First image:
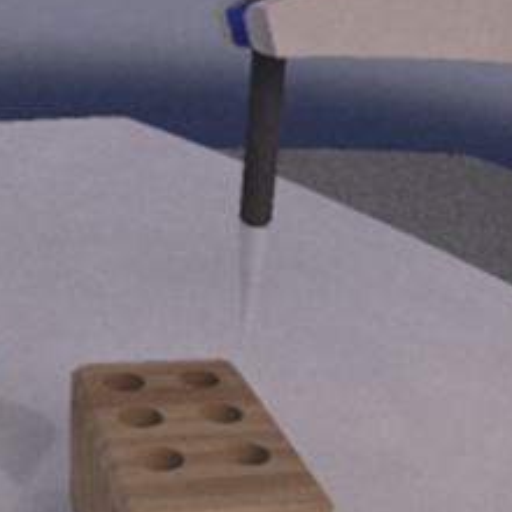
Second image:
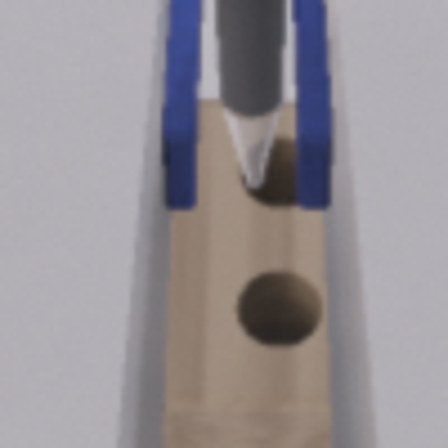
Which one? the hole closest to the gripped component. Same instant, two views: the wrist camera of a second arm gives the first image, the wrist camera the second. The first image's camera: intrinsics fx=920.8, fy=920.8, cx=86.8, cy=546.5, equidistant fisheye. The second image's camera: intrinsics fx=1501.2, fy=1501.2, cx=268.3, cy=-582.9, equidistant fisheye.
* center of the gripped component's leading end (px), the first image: (244, 331)
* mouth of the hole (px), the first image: (246, 453)
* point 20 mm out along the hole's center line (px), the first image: (257, 360)
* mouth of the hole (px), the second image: (279, 308)
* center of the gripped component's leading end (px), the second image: (254, 183)
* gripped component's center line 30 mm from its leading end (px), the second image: (251, 40)
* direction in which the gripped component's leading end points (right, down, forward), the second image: [0.00, 0.80, 0.61]
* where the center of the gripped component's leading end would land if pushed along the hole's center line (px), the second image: (254, 274)
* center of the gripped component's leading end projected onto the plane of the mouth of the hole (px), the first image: (229, 462)
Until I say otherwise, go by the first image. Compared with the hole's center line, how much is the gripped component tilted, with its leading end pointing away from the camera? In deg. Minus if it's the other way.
0
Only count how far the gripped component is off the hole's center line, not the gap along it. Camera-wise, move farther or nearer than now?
Farther
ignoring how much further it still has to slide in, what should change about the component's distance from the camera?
make it farther
